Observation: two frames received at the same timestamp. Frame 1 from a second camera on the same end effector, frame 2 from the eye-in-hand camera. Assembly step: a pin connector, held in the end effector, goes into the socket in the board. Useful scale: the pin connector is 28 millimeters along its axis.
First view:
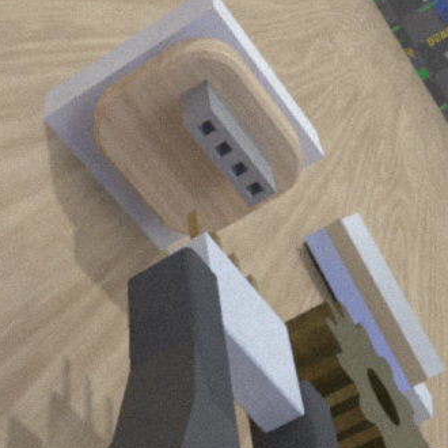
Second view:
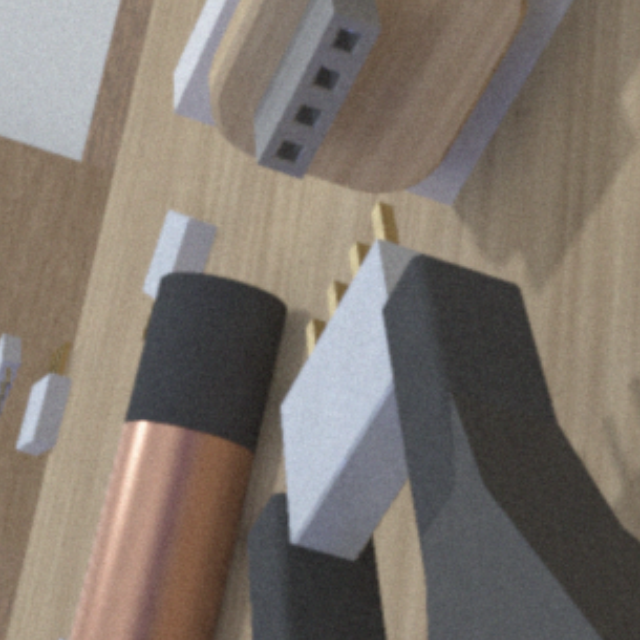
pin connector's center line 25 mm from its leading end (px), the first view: [239, 364]
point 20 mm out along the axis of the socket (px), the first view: [243, 229]
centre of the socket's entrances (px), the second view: [317, 99]

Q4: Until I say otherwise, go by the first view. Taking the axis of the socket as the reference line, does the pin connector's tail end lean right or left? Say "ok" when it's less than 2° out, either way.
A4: ok

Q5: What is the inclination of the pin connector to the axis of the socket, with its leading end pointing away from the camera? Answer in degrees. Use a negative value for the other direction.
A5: 0
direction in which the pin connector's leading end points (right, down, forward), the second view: [-0.01, -0.55, 0.83]

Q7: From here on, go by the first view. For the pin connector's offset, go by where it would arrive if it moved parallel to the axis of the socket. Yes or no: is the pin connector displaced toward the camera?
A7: Yes

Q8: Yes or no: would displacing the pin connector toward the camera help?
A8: No
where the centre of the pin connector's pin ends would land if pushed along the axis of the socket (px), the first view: [208, 156]
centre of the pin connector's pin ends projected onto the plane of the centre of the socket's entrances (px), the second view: [328, 127]
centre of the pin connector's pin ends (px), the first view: [222, 247]
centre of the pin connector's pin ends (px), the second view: [348, 268]
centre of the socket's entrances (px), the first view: [231, 160]
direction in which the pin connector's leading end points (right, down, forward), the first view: [-0.01, -0.55, 0.83]
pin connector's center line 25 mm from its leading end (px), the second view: [373, 448]
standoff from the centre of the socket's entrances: 26 mm
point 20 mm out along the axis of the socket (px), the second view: [331, 204]
